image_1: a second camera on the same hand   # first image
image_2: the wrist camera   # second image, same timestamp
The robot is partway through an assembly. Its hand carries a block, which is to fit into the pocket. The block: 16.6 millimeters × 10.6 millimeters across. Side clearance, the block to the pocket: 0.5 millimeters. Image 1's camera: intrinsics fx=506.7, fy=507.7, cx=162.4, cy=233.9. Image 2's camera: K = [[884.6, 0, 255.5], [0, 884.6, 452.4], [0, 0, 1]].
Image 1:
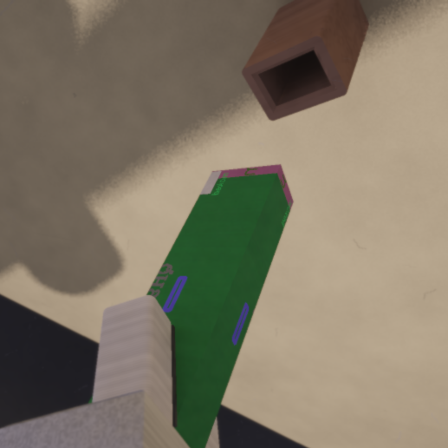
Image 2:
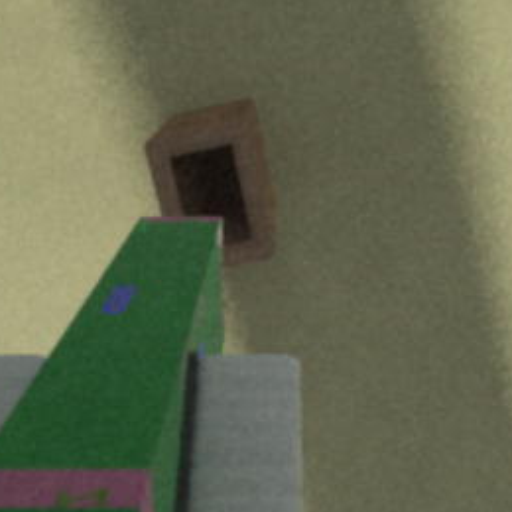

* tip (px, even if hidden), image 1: (253,184)
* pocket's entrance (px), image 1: (292,81)
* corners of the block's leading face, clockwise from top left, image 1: (216,171), (279,165), (290,197), (229,201)
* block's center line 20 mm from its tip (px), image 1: (225,246)
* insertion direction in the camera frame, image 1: [0.39, -0.70, 0.60]
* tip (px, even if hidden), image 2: (184,277)
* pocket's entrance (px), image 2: (211,201)
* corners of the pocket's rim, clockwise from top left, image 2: (167,158), (231,144), (252,242), (191,255)
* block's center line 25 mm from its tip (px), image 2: (162,339)
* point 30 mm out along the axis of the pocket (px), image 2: (197,240)
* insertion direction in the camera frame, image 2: [0.02, -0.45, 0.89]
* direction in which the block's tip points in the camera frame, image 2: [0.02, -0.45, 0.89]
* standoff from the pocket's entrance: 44.9 mm
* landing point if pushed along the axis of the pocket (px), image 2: (208,209)
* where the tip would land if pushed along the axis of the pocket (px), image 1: (298,82)

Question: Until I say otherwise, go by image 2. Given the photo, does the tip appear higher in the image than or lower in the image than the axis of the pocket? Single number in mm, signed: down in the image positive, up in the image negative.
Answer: 1.5

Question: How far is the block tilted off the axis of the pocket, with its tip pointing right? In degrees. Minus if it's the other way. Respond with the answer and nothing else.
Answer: 0

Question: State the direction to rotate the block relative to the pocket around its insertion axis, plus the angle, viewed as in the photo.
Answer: counterclockwise, 12°

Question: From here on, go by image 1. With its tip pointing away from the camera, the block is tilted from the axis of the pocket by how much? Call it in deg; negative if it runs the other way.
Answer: 0
